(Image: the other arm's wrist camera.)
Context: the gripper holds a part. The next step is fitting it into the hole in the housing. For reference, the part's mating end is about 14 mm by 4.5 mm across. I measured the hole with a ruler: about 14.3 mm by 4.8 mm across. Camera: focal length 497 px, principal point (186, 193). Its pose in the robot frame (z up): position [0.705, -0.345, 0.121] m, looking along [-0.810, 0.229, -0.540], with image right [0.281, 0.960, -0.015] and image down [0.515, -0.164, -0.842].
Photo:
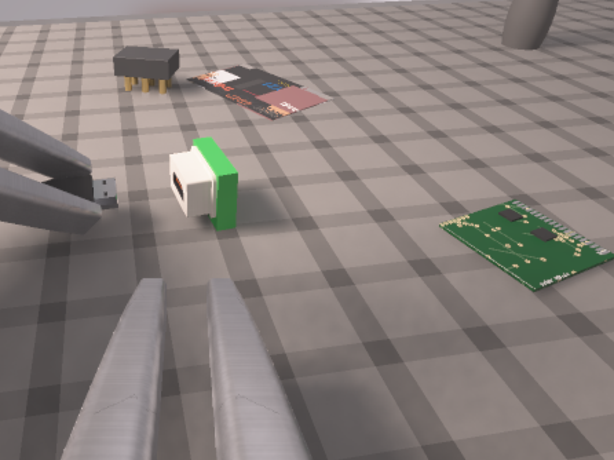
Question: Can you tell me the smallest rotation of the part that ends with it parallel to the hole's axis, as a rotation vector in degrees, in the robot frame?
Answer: [-2, 0, 7]
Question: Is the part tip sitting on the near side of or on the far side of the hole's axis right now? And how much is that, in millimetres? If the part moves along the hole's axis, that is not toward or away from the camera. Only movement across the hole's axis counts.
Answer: Can't tell exactly from this view: somewhere between 3 mm to the near side and 8 mm to the far side. A closer look or another angle would help.
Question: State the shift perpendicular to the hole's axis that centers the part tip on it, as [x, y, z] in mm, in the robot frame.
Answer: [0.0, 0.0, -2.2]
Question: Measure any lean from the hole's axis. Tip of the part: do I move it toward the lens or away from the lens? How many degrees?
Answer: Away from the lens, 7°
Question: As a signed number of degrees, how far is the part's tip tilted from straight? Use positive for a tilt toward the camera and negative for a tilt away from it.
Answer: +7°
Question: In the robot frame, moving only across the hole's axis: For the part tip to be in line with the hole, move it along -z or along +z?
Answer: -z
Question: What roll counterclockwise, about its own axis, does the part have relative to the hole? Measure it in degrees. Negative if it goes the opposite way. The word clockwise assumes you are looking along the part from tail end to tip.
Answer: -16
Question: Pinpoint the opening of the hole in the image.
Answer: (178, 185)
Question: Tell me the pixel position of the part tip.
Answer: (116, 190)
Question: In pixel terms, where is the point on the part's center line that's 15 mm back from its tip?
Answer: (78, 195)
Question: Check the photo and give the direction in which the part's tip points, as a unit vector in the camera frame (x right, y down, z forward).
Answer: [0.99, -0.13, 0.11]
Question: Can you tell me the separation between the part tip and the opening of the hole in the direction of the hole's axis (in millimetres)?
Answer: 25 mm
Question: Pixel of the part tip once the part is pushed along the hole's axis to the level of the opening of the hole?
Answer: (178, 180)
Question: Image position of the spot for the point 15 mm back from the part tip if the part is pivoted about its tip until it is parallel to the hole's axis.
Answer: (78, 196)
